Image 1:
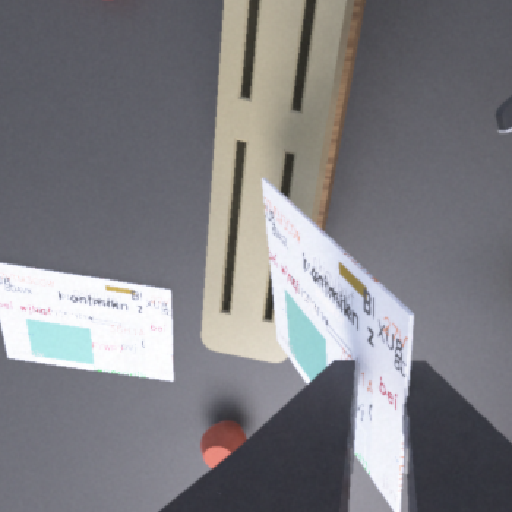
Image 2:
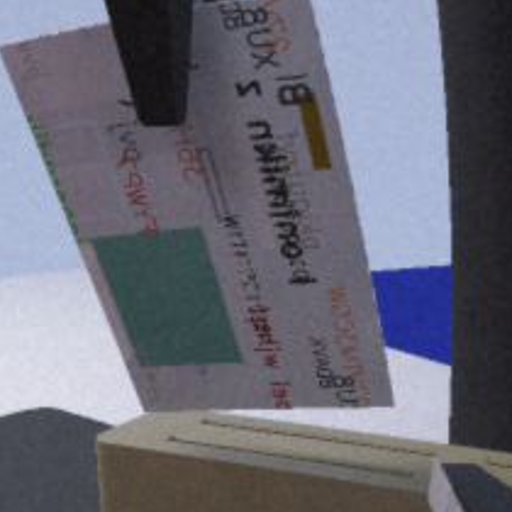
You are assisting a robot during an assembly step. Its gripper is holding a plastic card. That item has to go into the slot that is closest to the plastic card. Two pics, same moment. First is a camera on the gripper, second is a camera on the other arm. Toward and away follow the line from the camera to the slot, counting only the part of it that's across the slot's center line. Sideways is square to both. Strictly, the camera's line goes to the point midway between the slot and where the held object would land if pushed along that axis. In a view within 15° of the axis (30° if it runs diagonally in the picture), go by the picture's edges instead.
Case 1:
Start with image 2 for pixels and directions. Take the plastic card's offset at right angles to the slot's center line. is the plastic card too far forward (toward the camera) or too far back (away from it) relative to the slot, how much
too far back, 1.9 mm

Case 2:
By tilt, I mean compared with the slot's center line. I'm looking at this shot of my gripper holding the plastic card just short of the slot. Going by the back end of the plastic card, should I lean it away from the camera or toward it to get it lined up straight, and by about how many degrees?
Away from the camera, 25°

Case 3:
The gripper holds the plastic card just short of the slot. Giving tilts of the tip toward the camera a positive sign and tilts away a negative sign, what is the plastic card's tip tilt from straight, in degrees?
-25°

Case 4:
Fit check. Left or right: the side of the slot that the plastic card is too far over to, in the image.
Left

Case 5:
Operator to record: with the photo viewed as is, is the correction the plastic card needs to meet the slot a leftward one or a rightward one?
Rightward

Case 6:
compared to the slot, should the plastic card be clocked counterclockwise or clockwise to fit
clockwise

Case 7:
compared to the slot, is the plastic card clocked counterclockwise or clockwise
counterclockwise

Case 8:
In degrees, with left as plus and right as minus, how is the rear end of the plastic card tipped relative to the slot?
+12°
